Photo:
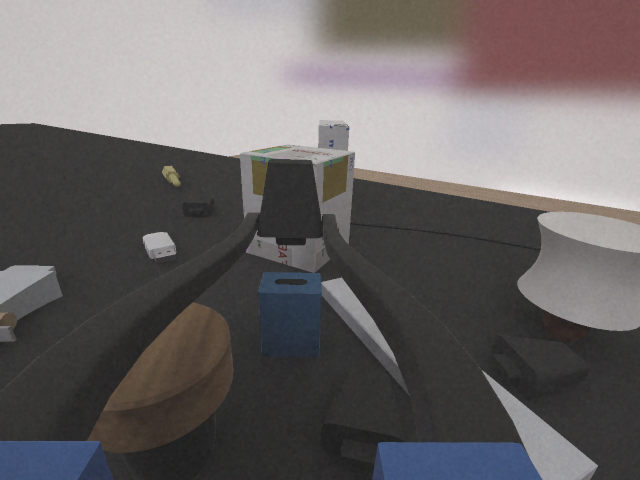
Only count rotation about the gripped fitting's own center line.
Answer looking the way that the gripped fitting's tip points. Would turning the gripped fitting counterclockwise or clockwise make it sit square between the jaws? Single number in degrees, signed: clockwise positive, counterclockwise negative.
0

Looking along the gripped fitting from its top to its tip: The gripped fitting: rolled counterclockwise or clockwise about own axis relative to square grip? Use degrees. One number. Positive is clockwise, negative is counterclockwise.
0
